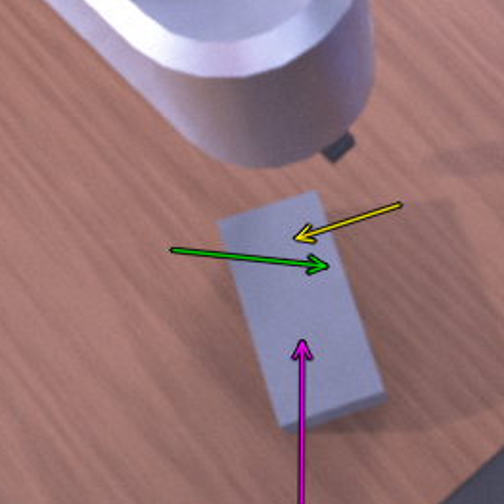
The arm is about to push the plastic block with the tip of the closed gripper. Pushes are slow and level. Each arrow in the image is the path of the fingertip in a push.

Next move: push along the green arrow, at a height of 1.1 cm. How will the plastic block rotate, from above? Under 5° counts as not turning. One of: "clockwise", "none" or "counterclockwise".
clockwise
